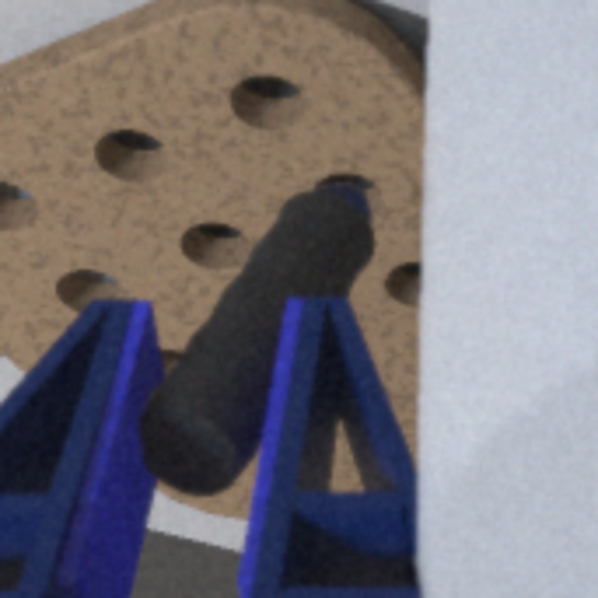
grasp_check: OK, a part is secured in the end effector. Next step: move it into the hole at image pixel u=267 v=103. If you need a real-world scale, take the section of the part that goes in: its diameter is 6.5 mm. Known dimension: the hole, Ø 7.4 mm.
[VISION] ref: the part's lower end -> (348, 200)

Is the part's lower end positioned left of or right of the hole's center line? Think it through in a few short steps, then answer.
Tip at (348, 200), hole at (267, 103)
Gap along the axis ≈ 11.5 mm
Pushed straight in, it lands at (358, 114)
Its miss has a component of 90.8 px right
Scale that way ≈ 10.37 px/mm
Offset = 90.8 / 10.37 = 8.8 mm
So: right
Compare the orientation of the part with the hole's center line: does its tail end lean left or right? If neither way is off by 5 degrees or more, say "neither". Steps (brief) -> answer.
Tip at (348, 200)
30 mm back along its center line: (210, 413)
If it were straight, that would be at (316, 475)
The difference has a component of 113.4 px left
At about 12.86 px/mm, that's 113.4 / 12.86 = 8.8 mm
Its tail end leans asin(8.8 / 30) = 17° that way, so its tip points right
So: left
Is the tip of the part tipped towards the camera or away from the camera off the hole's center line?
away
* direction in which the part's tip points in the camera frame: [0.25, -0.47, 0.85]
